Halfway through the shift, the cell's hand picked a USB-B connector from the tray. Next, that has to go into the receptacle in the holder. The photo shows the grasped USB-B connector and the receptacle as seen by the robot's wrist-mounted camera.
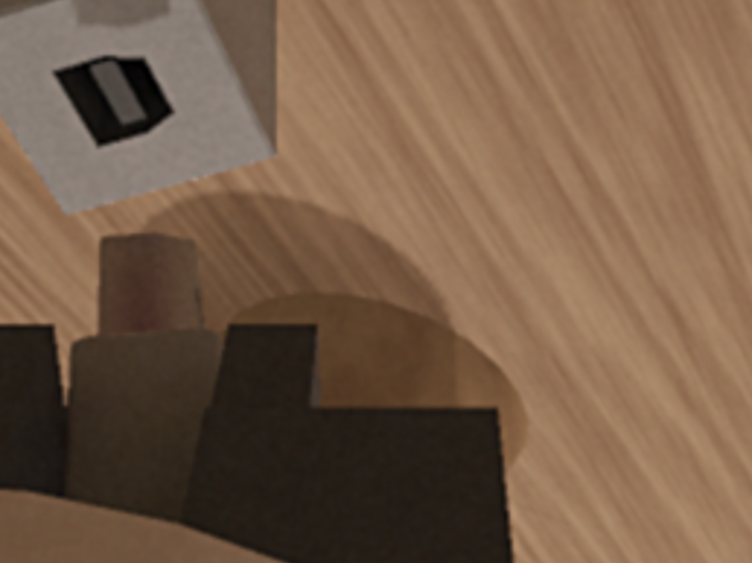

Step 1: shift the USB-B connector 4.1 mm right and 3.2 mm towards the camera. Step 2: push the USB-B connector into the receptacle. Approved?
No. That move goes the wrong way. Tilt the USB-B connector's tail end 2.9° left, pivoting on its leading end. Turn it 17.1° counterclockwise, as seen from its tail end. Move the USB-B connector 4.1 mm left and 3.2 mm towards the camera. Then push it straight in.
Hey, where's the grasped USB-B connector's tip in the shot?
[153, 267]
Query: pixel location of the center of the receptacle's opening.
[117, 98]
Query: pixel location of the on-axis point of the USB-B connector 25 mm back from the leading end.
[153, 516]
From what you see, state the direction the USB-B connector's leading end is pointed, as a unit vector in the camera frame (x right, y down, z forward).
[-0.10, -0.78, 0.61]
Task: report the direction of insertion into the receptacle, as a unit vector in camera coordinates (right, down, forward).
[-0.05, -0.79, 0.61]
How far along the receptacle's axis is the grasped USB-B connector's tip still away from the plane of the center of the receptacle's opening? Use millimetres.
16.6 mm
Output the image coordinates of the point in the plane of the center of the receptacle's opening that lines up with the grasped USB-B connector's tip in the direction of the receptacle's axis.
[163, 134]
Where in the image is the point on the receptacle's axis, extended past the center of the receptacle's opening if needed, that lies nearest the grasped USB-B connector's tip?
[103, 232]
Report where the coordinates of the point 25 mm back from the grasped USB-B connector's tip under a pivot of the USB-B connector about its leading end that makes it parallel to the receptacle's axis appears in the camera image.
[135, 517]
